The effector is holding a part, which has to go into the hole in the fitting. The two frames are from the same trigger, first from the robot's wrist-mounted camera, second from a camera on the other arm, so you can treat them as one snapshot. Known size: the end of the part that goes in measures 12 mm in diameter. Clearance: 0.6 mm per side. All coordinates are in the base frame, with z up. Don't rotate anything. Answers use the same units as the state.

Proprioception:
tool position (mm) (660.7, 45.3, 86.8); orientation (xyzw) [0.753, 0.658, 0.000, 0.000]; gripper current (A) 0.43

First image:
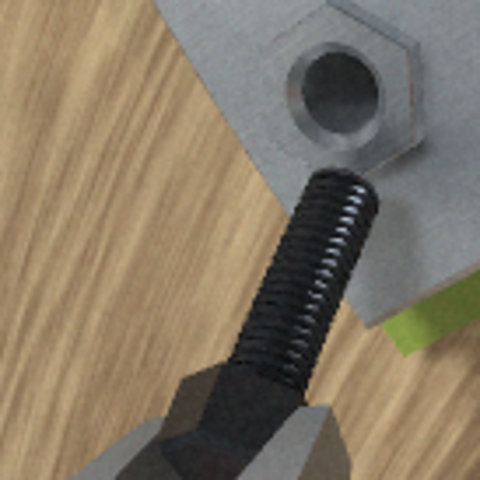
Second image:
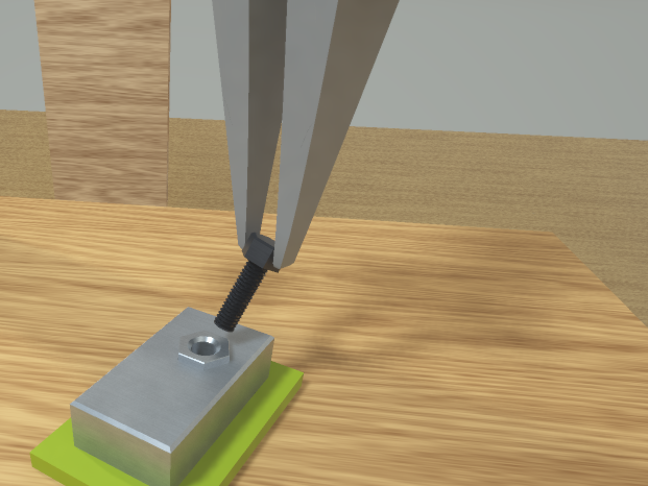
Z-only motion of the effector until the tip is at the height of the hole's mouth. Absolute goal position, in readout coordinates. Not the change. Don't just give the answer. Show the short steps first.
Now at (660.7, 45.3, 86.8)
Move by (0.0, 0.0, -6.5)
x: 660.7 + 0.0 = 660.7
y: 45.3 + 0.0 = 45.3
z: 86.8 - 6.5 = 80.3
Final answer: (660.7, 45.3, 80.3)
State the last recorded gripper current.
0.43 A
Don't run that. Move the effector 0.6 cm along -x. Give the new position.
(654.7, 45.3, 86.8)
